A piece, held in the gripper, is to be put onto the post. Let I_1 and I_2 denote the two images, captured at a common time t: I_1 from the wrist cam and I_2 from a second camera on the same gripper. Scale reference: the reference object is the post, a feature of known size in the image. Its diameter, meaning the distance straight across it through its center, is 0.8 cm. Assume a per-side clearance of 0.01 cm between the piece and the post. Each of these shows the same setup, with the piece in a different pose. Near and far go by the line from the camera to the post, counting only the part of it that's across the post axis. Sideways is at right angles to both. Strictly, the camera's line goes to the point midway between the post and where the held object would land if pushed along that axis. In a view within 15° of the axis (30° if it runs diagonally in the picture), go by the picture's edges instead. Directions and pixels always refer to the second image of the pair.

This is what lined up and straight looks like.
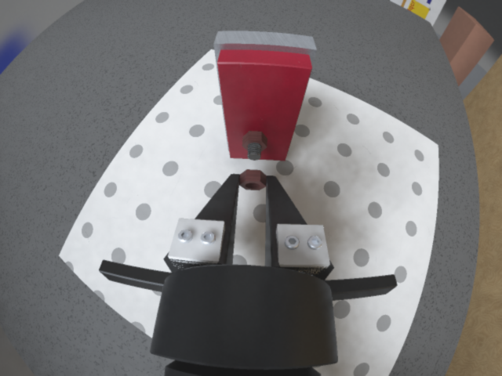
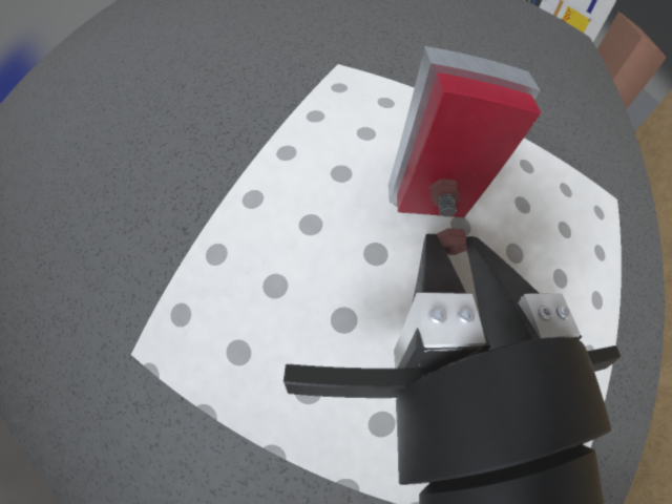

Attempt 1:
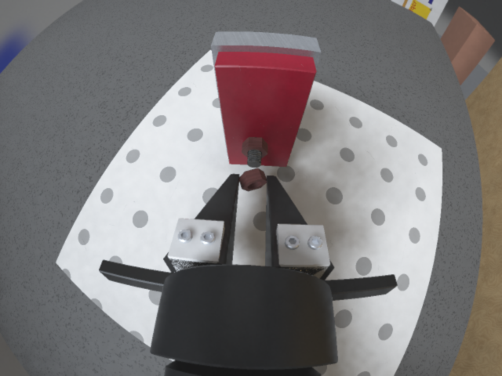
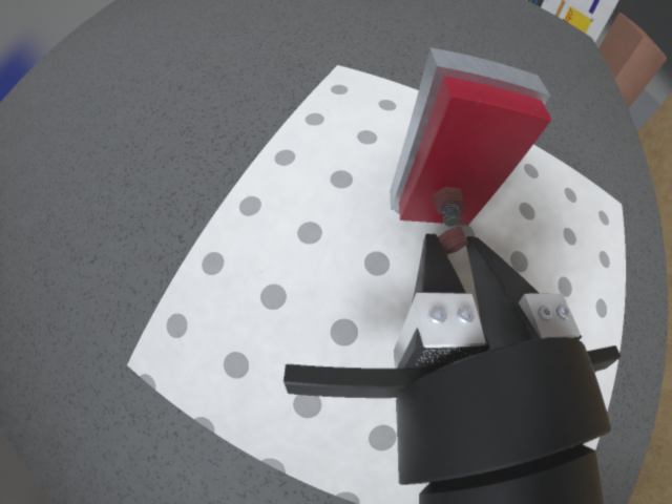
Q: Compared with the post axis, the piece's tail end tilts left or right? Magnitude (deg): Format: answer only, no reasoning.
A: Right, 18°

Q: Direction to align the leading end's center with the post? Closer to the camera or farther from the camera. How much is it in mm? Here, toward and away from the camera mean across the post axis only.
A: Closer, 2 mm

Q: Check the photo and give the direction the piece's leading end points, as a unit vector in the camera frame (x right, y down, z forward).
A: [-0.30, -0.89, 0.36]

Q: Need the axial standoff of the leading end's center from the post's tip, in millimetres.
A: 5 mm

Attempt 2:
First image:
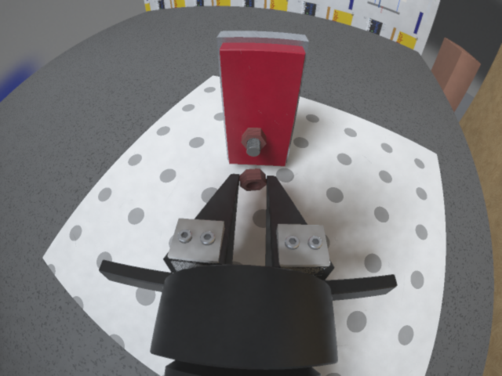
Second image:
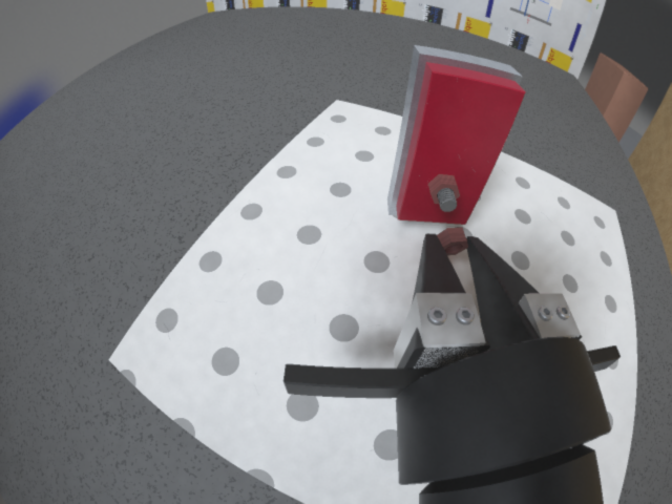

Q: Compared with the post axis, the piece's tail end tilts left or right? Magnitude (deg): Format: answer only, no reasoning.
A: Right, 4°

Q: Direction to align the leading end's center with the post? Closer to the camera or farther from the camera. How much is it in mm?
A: Closer, 5 mm

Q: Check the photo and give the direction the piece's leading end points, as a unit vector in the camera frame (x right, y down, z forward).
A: [-0.10, -0.89, 0.45]

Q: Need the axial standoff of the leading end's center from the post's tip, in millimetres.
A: 11 mm
